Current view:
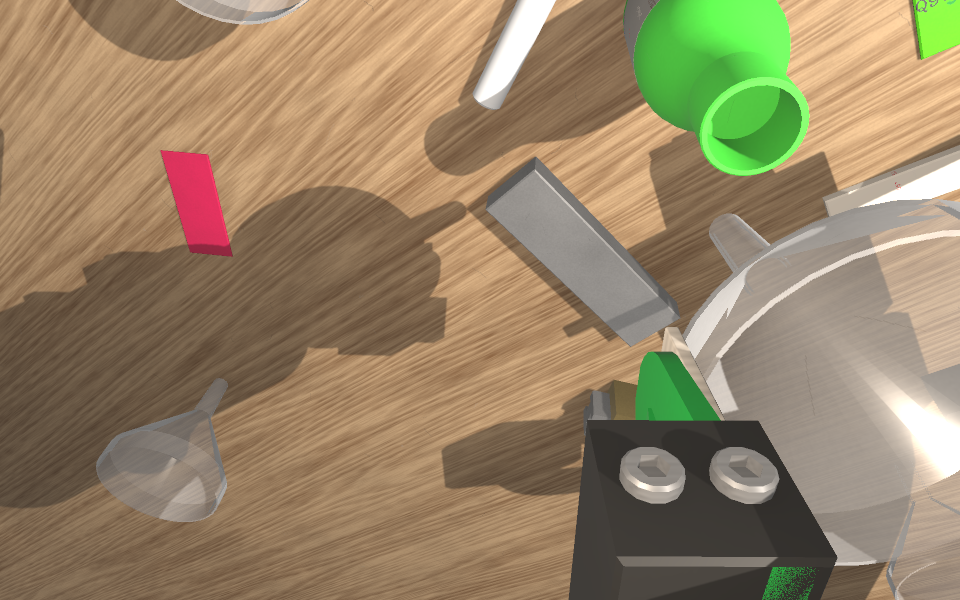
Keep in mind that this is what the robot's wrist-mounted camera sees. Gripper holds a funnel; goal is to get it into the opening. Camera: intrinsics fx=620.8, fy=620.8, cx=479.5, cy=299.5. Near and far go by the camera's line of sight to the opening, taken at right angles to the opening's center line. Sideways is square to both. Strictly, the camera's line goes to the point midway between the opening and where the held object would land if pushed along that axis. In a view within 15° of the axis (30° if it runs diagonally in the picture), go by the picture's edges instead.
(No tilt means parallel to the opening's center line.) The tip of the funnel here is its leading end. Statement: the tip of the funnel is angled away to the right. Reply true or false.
false

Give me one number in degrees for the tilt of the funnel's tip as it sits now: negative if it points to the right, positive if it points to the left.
+10°

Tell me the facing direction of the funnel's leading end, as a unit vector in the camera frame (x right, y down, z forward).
[0.01, -0.49, 0.87]

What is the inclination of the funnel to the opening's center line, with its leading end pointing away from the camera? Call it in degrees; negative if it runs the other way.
4

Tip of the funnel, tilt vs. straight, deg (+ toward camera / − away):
-4°

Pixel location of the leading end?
(726, 229)

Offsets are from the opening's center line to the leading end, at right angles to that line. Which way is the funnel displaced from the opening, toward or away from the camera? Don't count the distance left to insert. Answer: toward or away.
away

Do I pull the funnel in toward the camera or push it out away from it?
Pull it in toward the camera, 19.9 mm.

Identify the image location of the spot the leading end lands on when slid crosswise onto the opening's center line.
(754, 131)

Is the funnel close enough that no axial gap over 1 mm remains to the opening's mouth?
yes

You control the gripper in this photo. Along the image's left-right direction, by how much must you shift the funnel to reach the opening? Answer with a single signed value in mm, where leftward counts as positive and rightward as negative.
-13.9 mm

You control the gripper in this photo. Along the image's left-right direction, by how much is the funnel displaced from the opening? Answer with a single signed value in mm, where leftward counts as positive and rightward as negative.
+13.9 mm

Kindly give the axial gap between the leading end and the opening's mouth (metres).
0.0009

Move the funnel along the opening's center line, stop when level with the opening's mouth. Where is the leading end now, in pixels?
(725, 227)

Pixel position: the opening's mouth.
(753, 129)

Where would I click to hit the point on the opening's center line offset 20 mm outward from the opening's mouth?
(778, 171)

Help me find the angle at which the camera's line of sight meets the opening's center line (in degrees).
27

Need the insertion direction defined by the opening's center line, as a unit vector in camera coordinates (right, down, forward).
[0.11, -0.61, 0.79]

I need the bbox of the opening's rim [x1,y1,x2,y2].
[707, 85, 801, 170]
